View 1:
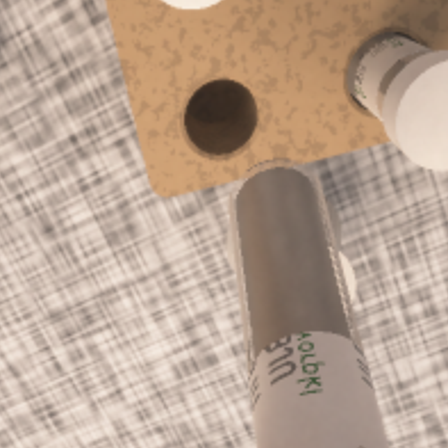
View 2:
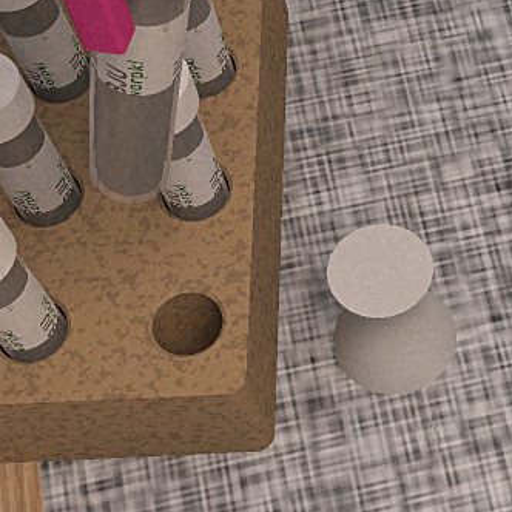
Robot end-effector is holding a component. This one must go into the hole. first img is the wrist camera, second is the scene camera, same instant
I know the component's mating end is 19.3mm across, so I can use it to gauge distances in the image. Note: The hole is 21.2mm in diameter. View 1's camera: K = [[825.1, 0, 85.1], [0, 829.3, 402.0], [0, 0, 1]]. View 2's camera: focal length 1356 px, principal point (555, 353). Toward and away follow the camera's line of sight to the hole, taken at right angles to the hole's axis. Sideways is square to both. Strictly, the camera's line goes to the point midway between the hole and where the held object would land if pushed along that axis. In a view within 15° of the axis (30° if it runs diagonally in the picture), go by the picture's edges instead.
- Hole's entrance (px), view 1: (221, 118)
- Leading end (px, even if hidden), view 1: (274, 197)
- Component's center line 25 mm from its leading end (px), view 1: (288, 272)
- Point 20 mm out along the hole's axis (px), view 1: (225, 133)
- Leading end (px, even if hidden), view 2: (129, 170)
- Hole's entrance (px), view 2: (186, 321)
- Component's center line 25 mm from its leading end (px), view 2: (132, 120)
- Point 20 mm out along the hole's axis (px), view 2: (170, 291)
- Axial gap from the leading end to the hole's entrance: 75 mm
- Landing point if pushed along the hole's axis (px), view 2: (196, 303)
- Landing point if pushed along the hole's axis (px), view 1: (243, 122)
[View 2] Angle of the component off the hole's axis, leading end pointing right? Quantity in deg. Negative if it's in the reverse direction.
-13.6
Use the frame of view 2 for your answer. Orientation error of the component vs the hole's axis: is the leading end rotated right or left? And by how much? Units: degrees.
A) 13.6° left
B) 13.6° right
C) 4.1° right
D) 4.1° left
A
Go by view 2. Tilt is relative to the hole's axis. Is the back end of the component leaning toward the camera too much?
Yes
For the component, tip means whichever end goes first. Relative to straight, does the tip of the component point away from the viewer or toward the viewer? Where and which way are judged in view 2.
away
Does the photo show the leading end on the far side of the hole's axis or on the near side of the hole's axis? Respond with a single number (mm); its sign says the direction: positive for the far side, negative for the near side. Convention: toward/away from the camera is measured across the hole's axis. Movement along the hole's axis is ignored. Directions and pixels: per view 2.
+4
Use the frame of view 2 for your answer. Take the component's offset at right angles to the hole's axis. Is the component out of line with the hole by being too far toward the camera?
No
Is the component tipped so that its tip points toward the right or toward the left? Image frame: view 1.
Its tip points toward the left.
